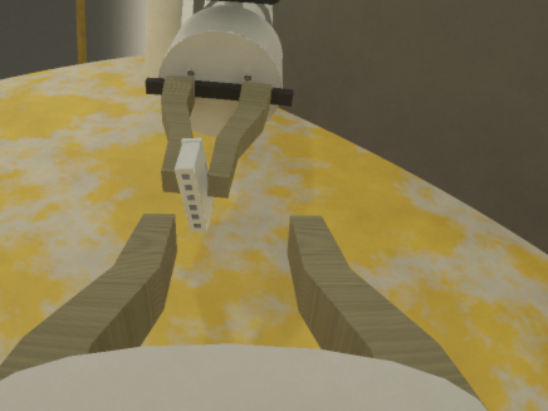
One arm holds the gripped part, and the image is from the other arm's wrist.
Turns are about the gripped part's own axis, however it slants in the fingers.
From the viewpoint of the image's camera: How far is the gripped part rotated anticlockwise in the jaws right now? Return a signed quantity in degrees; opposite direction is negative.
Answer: 8.8
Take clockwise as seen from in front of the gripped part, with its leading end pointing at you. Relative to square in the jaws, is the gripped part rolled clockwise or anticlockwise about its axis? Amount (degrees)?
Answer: 8.8 degrees anticlockwise
